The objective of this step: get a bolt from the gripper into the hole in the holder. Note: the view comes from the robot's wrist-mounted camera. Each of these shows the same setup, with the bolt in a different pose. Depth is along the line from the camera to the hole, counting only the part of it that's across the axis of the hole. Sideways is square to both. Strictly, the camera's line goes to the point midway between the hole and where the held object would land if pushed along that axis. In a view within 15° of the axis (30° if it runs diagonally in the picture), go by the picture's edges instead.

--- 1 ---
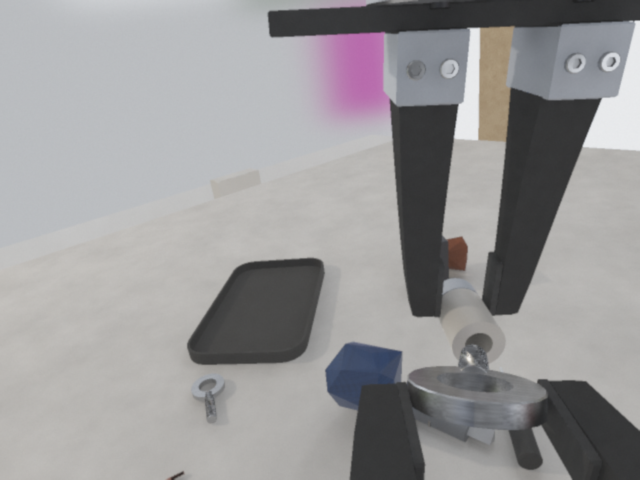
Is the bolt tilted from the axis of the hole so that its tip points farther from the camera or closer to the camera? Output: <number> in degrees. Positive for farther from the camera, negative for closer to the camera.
30

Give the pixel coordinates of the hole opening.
(478, 344)

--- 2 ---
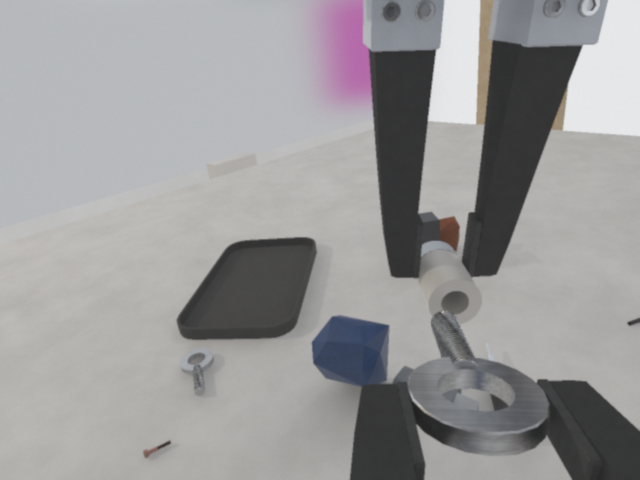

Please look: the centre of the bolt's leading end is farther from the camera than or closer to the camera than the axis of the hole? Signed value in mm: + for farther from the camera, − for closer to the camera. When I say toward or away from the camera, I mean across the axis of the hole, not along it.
0

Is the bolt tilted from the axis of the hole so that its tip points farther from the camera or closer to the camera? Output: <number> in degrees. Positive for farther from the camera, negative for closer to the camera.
11

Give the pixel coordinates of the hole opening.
(455, 302)

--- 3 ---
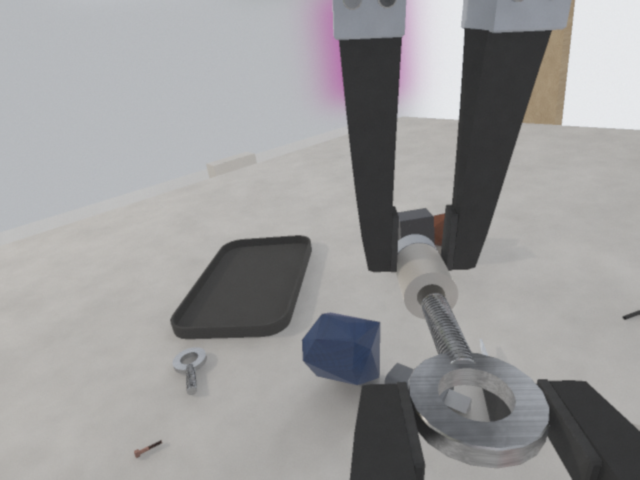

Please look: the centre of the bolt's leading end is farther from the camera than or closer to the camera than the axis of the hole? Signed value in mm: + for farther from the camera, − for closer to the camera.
0

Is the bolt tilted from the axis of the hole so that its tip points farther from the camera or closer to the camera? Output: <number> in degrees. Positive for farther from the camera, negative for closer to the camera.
0

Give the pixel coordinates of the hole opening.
(431, 296)
